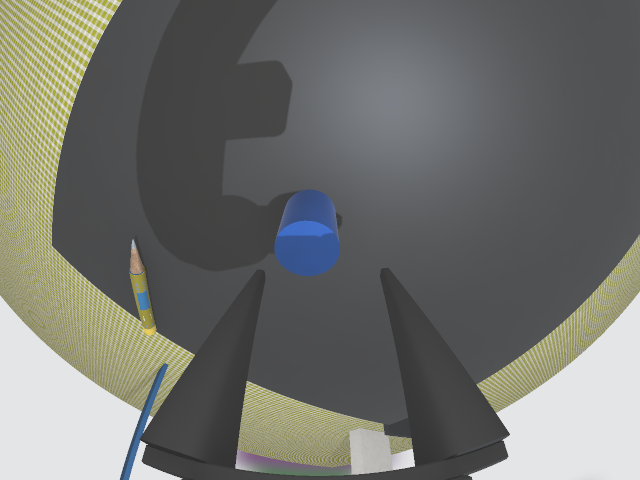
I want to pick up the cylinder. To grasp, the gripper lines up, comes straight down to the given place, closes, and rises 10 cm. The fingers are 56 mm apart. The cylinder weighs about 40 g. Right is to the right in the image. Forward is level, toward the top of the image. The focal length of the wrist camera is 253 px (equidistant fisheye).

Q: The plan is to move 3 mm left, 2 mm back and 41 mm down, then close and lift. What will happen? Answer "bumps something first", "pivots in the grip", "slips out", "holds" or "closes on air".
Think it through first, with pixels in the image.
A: Open fingertips: (273, 234) and (362, 233)
Their height above the table: 22 mm
Way in: clear.
The fingers overlap it by 24 mm from their tips.
Width at the pads: 34 mm
Once gripped, the pads press on it head-on.
Weight: about 40 g
Center of mass: (308, 229), 4 mm horizontally from the middle of where it's gripped
The pads can hold that.
Answer: holds
